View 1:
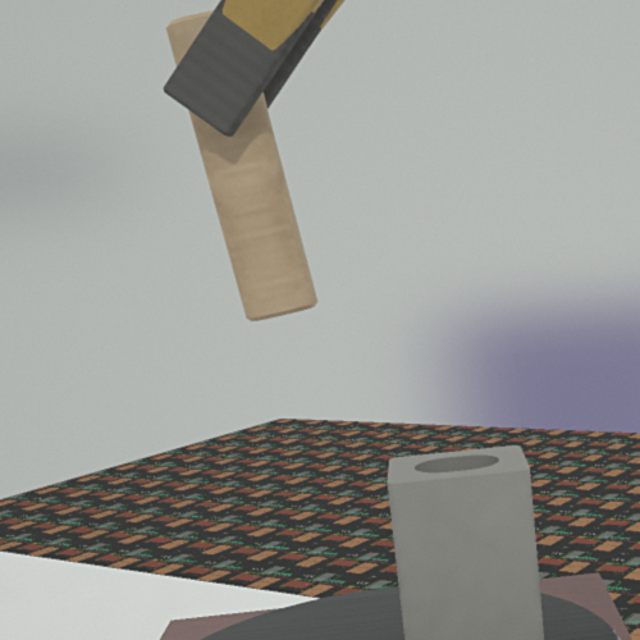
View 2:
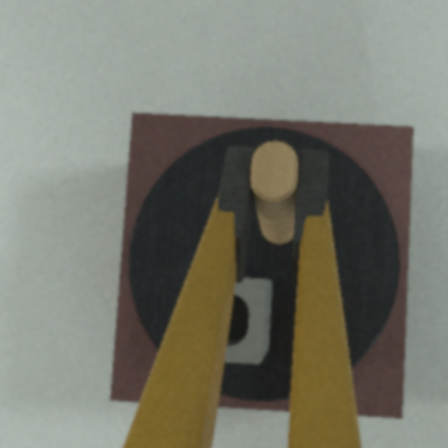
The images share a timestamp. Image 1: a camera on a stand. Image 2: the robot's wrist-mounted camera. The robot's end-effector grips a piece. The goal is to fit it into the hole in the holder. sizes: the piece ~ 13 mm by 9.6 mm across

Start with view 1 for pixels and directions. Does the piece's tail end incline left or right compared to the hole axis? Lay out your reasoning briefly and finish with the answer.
Tip at [283, 313]
50 mm back along its center line: [204, 23]
If it were straight, that would be at [245, 17]
The difference has a component of 41.6 px left
At about 6.07 px/mm, that's 41.6 / 6.07 = 6.9 mm
Its tail end leans asin(6.9 / 50) = 8° that way, so its tip points right
=> Left
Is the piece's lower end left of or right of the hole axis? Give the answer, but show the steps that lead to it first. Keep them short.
Tip at [283, 313], hole at [456, 463]
Gap along the axis ≈ 27.2 mm
Pushed straight in, it lands at [302, 462]
Its miss has a component of 153.5 px left
Scale that way ≈ 5.68 px/mm
Offset = 153.5 / 5.68 = 27.0 mm
=> Left
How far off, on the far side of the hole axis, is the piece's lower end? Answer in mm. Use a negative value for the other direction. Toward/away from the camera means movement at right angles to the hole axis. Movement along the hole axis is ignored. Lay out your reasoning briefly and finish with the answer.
Tip at [283, 313], hole at [456, 463]
Gap along the axis ≈ 27.2 mm
Pushed straight in, it lands at [302, 462]
Its miss has a component of 18.4 px farther from the camera
Scale that way ≈ 1.19 px/mm
Offset = 18.4 / 1.19 = 15.5 mm
=> 15.5
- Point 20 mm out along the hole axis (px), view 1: [445, 348]
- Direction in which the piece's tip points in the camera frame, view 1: [0.22, 0.95, 0.22]
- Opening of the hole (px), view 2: [229, 319]
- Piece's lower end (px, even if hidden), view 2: [279, 219]
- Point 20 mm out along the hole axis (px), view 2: [222, 323]
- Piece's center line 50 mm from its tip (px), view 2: [274, 171]
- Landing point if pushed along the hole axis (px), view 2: [283, 225]
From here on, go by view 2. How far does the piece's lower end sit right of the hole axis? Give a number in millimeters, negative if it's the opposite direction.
15.5
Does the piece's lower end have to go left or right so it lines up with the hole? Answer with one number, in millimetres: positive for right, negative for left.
-15.5
